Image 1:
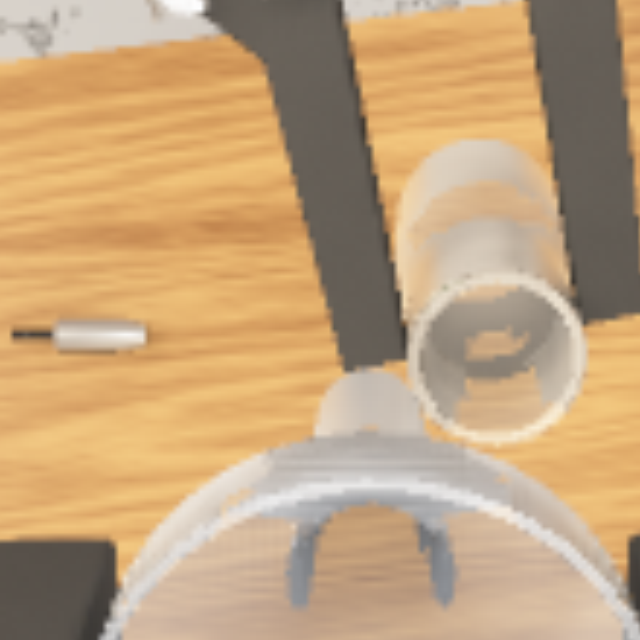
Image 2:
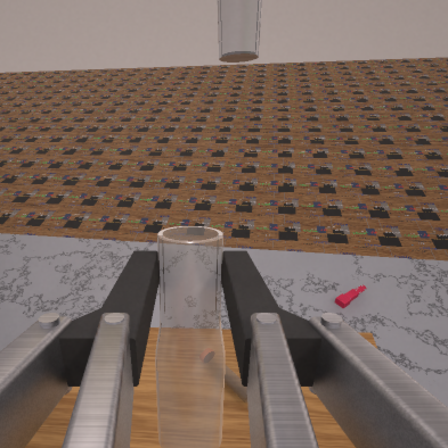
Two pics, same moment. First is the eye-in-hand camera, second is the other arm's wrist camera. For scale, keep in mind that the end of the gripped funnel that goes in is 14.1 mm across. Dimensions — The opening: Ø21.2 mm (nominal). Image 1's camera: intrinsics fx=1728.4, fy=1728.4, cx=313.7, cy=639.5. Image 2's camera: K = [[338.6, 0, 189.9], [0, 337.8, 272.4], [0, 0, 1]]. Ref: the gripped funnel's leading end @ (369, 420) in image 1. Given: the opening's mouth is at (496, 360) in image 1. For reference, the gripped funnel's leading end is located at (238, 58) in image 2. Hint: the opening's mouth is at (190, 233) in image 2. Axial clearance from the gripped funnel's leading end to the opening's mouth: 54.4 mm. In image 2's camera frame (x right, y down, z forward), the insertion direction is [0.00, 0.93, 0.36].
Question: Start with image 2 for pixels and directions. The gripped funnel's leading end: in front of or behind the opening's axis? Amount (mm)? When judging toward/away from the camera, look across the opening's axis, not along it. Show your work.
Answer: Image 2: tip at (238, 58), opening at (190, 233)
Image 1: tip at (369, 420), opening at (496, 360)
Let g be the gap along the axis, d the offset away from image 2's camera, and s the offset to the right in image 2
s ≈ 14.5 mm
In image 2 it looks 50.0 mm out along the axis: 0.97 g + 0.24 d - 0.01 s = 50.0
In image 1 it looks 4.3 mm out along the axis: 0.27 g + 0.96 d - 0.02 s = 4.3
Solving: g = 54.3 mm, d = -10.5 mm
Answer: In front, 10.5 mm

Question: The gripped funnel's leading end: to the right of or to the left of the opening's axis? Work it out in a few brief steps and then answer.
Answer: Tip at (238, 58), opening at (190, 233)
Gap along the axis ≈ 54.4 mm
Pushed straight in, it lands at (230, 241)
Its miss has a component of 40.3 px to the right
Scale that way ≈ 2.79 px/mm
Offset = 40.3 / 2.79 = 14.4 mm
Answer: Right
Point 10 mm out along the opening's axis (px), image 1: (499, 380)
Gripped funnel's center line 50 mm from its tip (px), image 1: (371, 593)
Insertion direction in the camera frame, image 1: [0.06, -0.41, 0.91]
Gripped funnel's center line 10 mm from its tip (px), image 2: (239, 16)
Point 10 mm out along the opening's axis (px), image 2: (190, 206)
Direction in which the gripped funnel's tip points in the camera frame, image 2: [0.03, 0.93, 0.37]
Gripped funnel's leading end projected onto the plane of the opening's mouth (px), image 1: (381, 301)

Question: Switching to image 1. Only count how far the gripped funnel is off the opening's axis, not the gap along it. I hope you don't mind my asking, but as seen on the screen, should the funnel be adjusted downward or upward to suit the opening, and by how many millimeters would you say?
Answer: Downward, 8.0 mm

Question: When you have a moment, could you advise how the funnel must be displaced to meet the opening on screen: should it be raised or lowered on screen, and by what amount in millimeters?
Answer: Lowered, 8.0 mm
